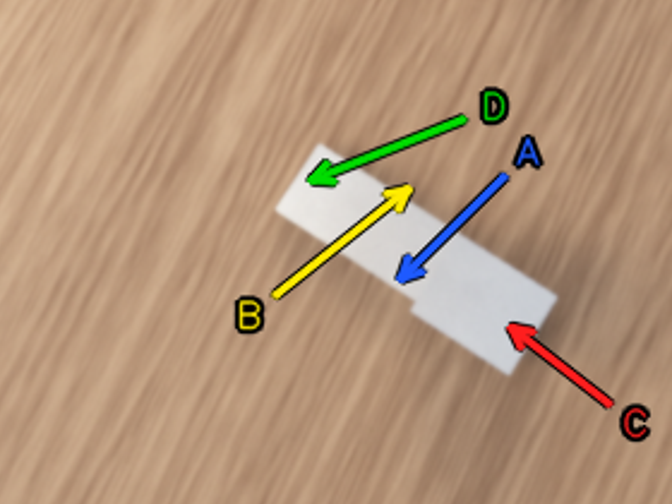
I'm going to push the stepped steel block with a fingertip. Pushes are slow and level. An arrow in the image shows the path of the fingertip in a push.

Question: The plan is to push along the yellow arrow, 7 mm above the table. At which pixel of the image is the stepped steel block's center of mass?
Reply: (449, 276)

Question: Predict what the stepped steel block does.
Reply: It slides, and turns clockwise by about 45° (seen from above).
